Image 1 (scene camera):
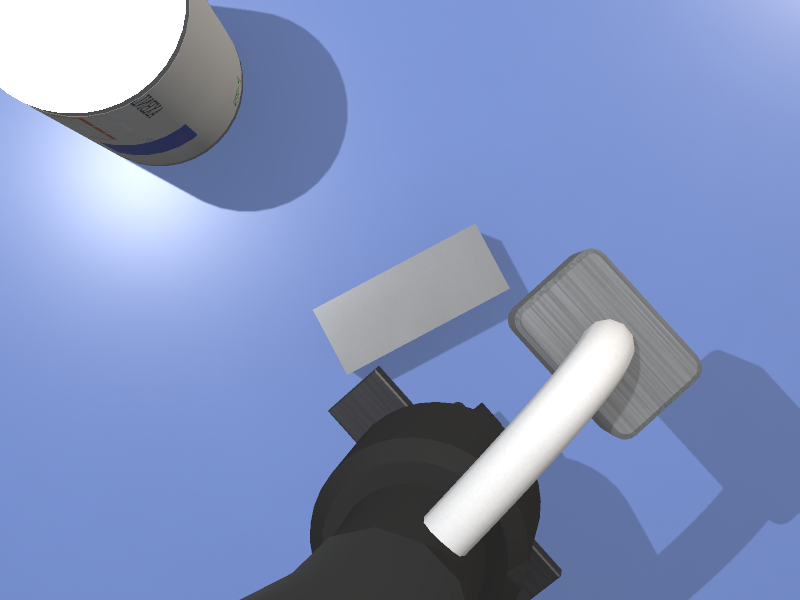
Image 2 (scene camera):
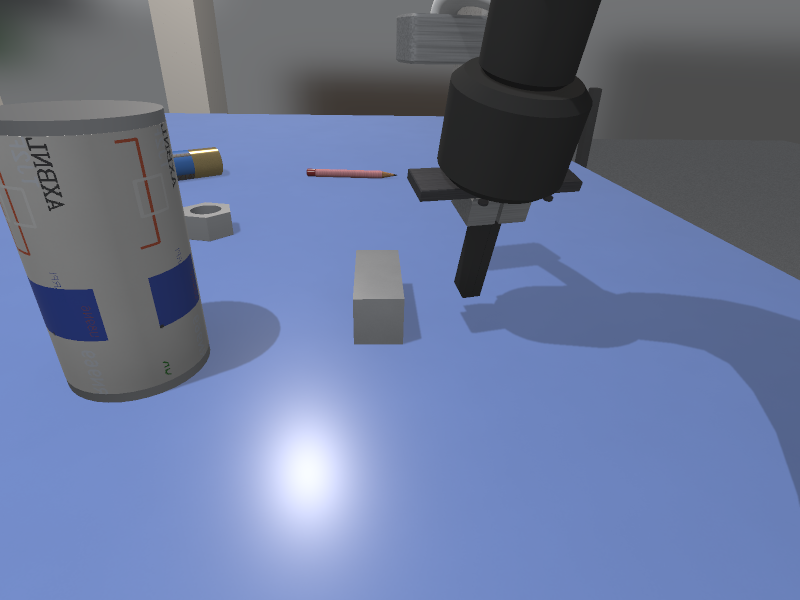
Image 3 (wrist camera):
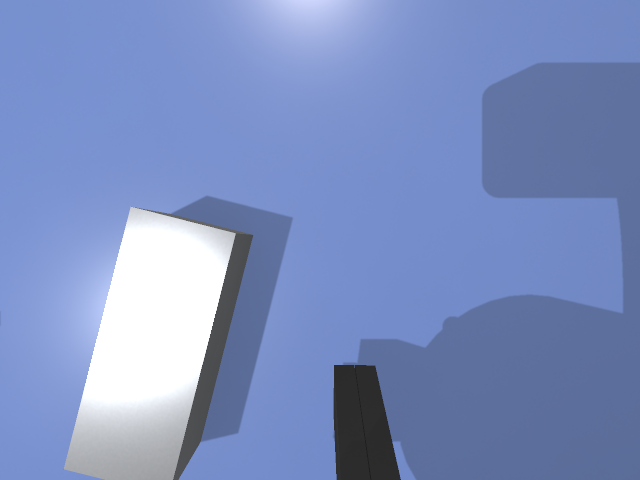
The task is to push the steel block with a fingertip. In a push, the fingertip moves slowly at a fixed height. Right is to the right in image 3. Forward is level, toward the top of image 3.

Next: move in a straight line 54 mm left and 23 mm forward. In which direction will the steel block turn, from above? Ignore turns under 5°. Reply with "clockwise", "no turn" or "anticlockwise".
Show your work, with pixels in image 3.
The push goes from [353, 385] to [160, 303].
In image 3, it goes mostly left.
The center of mass is at [169, 338].
The push's line passes above the center of mass.
Pushing left, above the center of mass, turns it counterclockwise.
Answer: anticlockwise

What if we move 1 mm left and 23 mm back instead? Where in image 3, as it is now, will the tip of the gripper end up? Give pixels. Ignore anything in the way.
[348, 468]

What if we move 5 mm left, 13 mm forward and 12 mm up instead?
[337, 350]
